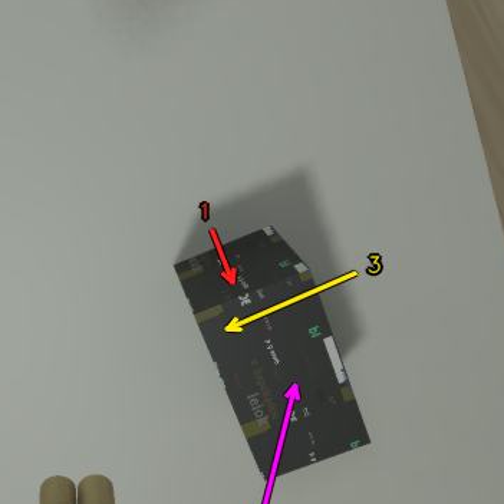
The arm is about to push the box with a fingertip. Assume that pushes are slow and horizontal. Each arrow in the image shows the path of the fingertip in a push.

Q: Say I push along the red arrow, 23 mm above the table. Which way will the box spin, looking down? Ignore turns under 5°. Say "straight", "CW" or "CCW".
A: straight
